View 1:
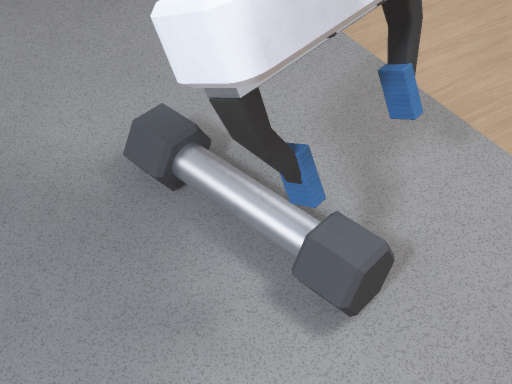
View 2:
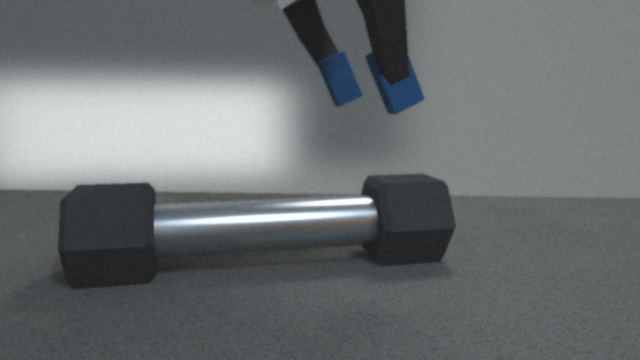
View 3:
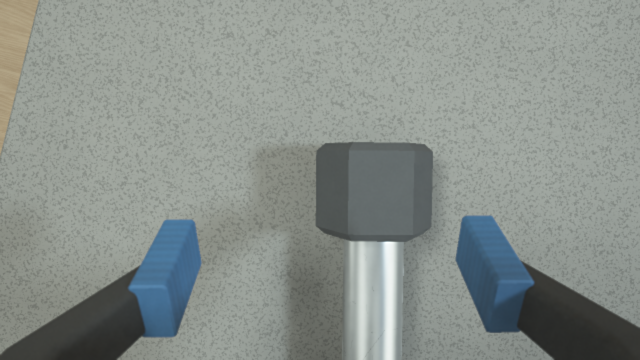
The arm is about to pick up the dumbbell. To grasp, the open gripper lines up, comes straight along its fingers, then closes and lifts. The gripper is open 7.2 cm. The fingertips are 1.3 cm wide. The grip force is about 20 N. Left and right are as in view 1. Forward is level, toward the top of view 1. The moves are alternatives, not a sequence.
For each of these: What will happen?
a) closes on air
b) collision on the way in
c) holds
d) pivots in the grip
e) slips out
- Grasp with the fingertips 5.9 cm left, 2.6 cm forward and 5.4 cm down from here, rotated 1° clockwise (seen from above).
c
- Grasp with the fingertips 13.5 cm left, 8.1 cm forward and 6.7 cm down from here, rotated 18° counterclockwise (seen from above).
a
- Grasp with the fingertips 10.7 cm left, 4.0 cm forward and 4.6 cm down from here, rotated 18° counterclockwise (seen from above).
b
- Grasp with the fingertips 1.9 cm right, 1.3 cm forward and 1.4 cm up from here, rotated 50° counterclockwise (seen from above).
a
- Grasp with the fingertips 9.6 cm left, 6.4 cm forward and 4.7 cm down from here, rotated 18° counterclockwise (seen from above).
e
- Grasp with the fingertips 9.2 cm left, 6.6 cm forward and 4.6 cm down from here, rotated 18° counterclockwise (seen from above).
e
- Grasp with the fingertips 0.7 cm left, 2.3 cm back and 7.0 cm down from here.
d
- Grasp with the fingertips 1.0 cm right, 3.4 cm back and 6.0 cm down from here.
d
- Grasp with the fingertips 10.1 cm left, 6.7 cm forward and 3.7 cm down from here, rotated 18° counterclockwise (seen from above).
e
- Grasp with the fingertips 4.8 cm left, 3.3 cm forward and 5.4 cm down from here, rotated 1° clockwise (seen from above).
c
